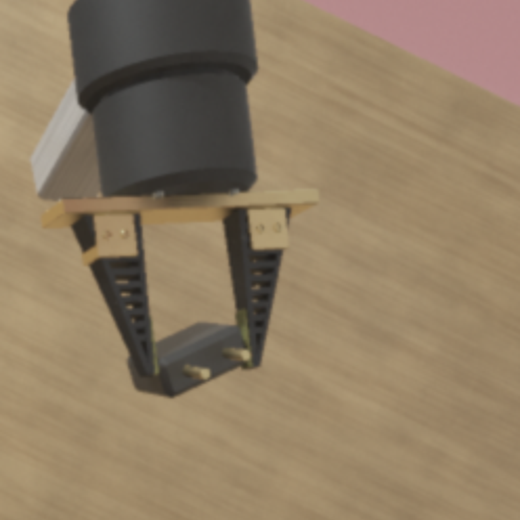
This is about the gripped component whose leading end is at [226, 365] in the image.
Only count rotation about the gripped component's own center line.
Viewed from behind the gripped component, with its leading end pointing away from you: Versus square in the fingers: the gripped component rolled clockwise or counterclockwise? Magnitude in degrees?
19 degrees clockwise

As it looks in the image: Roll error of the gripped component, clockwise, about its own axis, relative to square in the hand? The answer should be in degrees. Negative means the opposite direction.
-19
